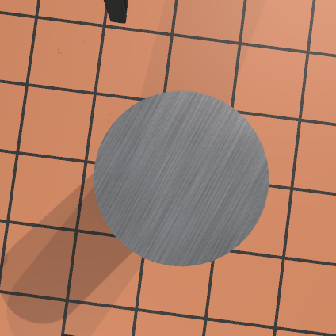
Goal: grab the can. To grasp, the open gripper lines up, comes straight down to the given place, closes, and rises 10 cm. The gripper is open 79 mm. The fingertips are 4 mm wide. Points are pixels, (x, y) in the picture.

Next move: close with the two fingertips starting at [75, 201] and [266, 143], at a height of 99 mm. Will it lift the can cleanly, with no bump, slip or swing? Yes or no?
Yes
